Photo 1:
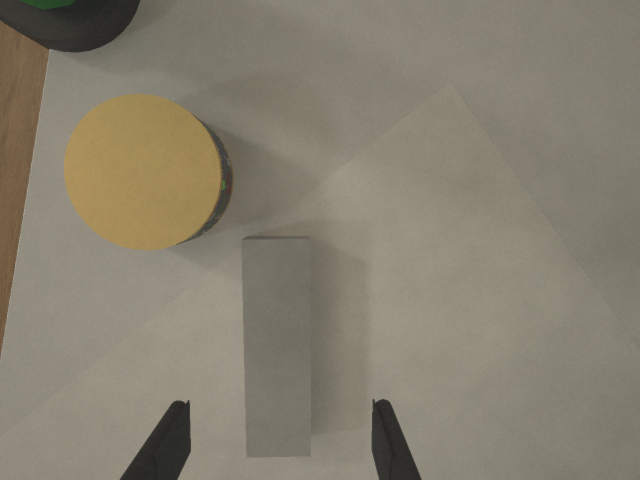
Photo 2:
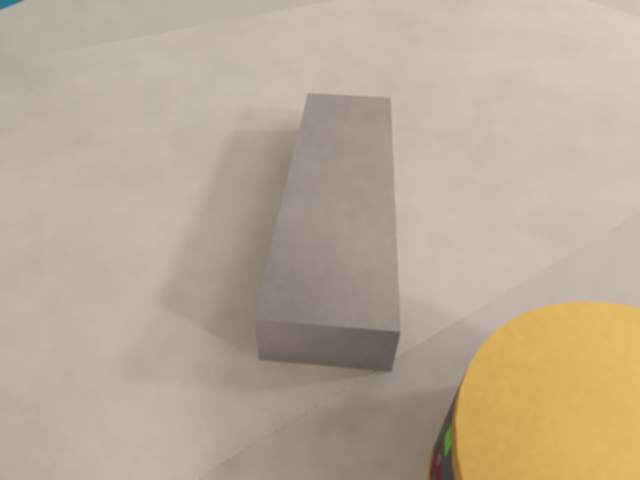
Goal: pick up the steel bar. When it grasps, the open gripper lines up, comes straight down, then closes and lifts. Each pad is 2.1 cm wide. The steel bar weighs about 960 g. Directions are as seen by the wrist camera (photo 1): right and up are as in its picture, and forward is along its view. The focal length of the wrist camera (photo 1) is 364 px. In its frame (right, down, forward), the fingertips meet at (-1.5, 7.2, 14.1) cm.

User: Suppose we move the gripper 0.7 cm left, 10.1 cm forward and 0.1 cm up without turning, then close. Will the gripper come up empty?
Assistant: No.

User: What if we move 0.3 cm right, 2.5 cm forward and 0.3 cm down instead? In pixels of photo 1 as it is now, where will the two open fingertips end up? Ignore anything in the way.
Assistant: (217, 403) and (371, 402)

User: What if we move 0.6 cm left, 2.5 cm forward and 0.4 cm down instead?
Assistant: (198, 406) and (352, 405)

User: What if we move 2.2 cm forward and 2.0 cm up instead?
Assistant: (207, 356) and (365, 356)
